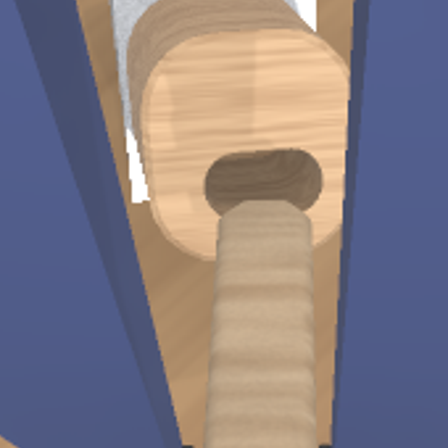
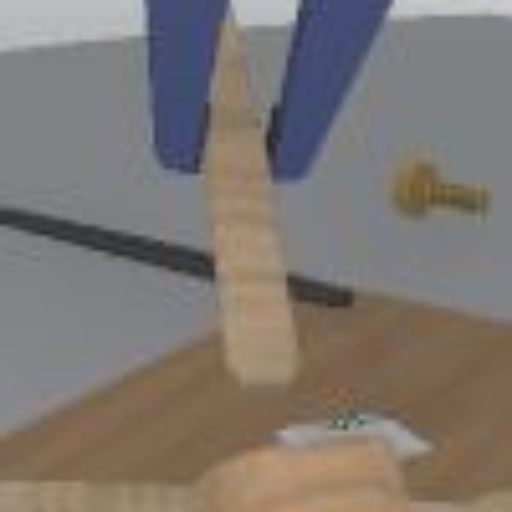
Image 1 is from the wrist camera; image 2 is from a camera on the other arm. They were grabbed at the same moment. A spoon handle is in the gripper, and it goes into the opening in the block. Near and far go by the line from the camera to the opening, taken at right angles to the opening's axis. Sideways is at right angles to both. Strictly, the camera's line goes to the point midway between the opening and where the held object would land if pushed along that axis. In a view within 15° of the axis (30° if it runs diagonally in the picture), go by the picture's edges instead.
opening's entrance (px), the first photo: (263, 184)
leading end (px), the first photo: (265, 210)
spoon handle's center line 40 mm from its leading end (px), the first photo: (261, 396)
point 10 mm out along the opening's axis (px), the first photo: (273, 203)
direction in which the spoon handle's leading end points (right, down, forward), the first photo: [-0.01, -0.74, 0.67]
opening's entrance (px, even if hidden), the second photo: (272, 471)
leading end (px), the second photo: (266, 386)
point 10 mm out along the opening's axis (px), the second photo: (260, 416)
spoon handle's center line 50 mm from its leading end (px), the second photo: (237, 174)
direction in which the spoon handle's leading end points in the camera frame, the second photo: [0.17, 0.88, -0.44]
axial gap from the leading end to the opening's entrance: 15.1 mm
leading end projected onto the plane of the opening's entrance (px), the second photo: (284, 468)
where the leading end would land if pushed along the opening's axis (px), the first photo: (250, 180)
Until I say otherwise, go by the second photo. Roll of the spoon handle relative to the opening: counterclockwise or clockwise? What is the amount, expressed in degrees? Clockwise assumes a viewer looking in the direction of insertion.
0°
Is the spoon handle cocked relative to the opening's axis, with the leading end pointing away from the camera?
no
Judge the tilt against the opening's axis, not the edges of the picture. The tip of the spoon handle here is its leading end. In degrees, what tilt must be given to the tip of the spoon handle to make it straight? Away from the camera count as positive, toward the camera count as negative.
+19°
